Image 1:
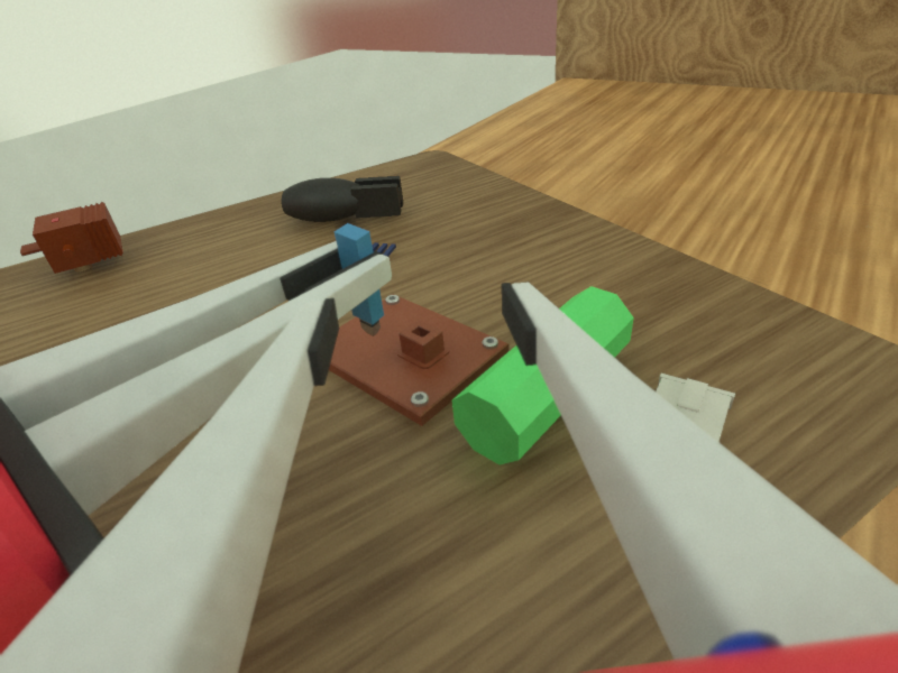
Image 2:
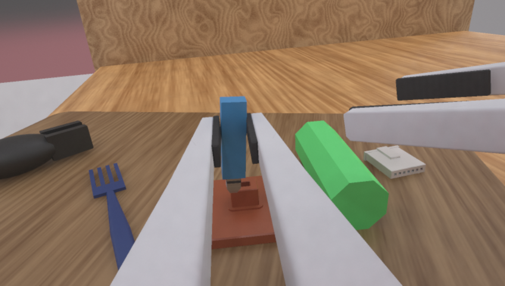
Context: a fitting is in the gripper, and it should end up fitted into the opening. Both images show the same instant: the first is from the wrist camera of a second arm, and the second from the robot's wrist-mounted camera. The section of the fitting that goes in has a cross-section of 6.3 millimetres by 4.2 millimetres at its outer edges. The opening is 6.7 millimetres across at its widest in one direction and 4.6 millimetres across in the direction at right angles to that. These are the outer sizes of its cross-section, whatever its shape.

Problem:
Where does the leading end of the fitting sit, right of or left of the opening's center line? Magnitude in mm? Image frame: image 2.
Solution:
5.2 mm left
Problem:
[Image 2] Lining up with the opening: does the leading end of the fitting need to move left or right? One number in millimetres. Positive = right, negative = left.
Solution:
5.2
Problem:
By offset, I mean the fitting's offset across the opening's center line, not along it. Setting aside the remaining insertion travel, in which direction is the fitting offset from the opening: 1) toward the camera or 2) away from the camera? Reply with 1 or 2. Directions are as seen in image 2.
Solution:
1
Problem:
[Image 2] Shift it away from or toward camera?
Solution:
Away
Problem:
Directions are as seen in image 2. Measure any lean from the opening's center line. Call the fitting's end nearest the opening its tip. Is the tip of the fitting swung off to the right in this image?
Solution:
No.
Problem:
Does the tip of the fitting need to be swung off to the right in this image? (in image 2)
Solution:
Yes.
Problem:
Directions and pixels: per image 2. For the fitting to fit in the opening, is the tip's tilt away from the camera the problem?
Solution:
Yes
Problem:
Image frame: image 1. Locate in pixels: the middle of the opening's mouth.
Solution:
(420, 331)
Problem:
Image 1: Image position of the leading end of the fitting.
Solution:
(372, 333)
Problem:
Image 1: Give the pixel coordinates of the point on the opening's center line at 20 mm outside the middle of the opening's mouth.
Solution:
(414, 288)
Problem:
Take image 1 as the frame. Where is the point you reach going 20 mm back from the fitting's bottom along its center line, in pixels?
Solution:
(363, 290)
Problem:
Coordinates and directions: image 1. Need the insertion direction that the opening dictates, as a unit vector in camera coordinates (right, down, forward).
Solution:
[0.08, 0.80, 0.59]
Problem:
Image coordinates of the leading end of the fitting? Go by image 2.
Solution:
(233, 191)
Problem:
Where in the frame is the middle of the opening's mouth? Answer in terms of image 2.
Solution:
(243, 183)
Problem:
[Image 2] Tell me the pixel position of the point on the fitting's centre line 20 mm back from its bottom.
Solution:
(233, 152)
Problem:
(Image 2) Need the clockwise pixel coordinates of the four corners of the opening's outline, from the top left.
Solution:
(236, 182), (249, 181), (250, 185), (237, 186)
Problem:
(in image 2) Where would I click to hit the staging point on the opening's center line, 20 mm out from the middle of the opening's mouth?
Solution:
(240, 149)
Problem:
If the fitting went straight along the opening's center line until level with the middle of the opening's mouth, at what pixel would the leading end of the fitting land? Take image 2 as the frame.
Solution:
(235, 207)
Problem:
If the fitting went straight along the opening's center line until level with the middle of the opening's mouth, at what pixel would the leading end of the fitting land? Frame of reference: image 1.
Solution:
(375, 351)
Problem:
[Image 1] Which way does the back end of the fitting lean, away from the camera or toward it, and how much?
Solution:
Toward the camera, 6 degrees.
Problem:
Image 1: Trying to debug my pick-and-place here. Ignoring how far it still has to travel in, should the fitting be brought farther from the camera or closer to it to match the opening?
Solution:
Farther
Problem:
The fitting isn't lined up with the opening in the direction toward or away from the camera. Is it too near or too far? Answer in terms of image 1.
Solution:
Too near
